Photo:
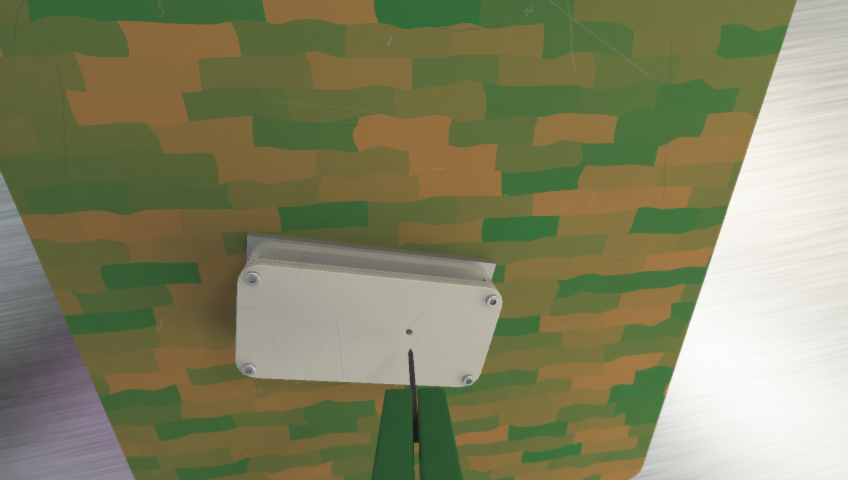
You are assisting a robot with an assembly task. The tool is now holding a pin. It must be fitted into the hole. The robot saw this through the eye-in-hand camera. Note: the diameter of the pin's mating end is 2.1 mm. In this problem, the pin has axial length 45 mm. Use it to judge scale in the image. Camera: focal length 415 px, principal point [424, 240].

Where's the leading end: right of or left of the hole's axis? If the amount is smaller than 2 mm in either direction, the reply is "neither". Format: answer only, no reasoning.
neither
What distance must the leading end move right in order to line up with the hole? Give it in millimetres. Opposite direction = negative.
0.5
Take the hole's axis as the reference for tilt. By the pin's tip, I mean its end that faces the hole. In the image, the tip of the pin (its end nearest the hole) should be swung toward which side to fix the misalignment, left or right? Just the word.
left
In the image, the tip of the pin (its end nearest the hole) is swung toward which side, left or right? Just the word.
right
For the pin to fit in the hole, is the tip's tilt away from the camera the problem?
Yes
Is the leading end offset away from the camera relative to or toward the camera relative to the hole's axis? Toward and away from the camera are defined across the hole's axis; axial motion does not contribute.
Away
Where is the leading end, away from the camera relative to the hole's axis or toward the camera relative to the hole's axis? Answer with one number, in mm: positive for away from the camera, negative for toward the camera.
3.1
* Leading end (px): [410, 348]
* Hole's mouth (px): [408, 332]
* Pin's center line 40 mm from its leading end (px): [415, 424]
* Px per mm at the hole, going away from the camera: 1.9
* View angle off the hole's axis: 38 degrees
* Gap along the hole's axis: 6.5 mm
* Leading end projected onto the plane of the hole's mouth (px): [408, 338]
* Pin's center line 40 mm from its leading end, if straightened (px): [424, 429]
